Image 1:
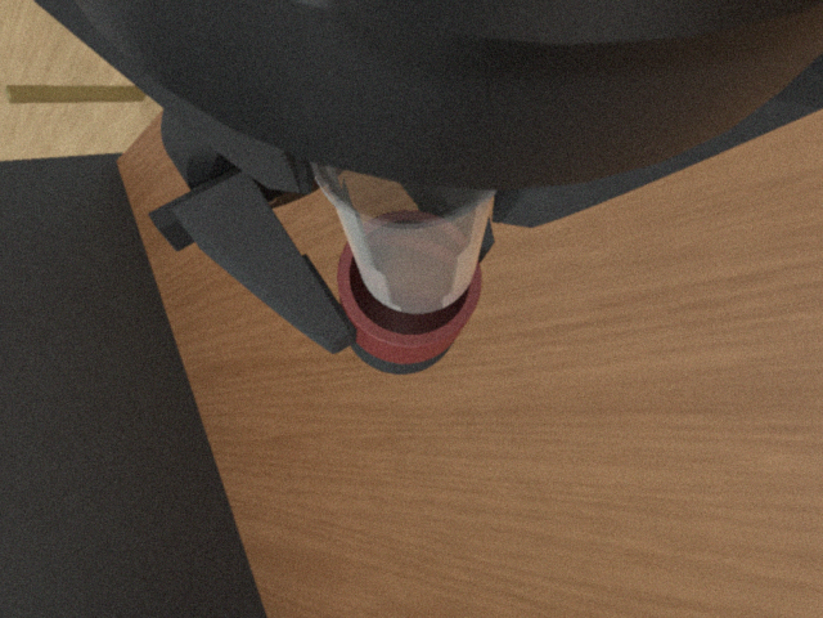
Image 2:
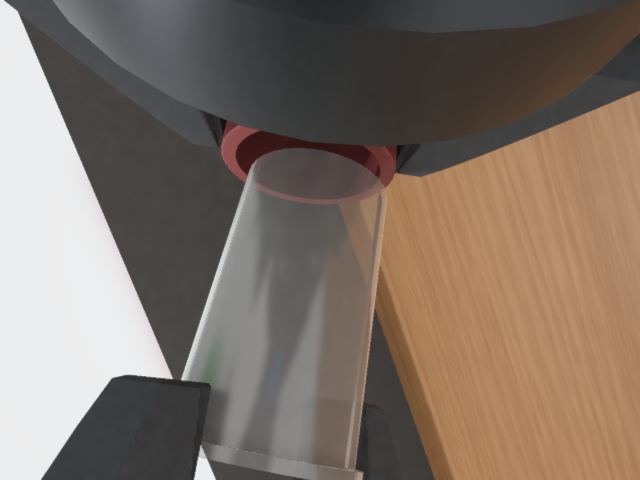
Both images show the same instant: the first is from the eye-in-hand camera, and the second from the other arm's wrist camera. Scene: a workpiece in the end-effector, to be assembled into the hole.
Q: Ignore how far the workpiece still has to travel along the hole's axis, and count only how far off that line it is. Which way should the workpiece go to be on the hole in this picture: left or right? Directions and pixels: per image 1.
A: left

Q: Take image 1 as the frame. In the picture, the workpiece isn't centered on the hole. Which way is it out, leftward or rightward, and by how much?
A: Rightward, 0.8 mm

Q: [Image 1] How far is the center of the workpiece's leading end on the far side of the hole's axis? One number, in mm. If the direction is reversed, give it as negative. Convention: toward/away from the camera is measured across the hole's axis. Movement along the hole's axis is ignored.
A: 3.2

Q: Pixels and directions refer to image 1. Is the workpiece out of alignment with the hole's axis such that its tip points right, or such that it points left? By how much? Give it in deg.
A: right, 7 deg

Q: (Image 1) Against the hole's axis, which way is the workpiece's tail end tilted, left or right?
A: left

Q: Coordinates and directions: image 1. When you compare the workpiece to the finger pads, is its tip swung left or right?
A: right
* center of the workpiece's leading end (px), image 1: (417, 257)
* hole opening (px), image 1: (410, 275)
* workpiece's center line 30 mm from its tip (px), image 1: (414, 206)
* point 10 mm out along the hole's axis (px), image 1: (413, 263)
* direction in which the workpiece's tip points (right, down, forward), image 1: [0.03, 0.30, 0.95]
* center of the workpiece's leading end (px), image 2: (317, 191)
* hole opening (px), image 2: (307, 168)
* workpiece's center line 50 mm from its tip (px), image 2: (267, 419)
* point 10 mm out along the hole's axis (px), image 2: (302, 206)
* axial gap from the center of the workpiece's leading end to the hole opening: 6.5 mm
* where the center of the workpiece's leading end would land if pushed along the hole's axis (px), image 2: (320, 166)
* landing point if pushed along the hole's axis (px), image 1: (415, 266)

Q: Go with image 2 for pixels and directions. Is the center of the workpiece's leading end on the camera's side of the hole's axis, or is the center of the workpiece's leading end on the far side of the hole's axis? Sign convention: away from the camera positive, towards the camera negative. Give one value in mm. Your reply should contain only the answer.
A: -1.6

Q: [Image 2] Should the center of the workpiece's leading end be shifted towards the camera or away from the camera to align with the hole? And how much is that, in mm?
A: away, 1.6 mm
